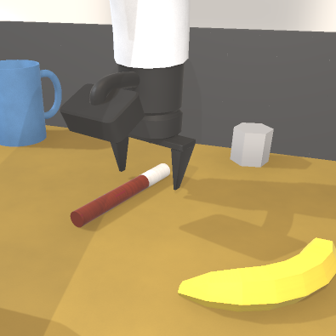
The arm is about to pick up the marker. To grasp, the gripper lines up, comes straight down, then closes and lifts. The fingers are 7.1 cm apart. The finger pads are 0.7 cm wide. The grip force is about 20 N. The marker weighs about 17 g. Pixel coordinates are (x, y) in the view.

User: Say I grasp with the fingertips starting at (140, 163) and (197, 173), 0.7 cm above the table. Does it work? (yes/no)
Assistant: no
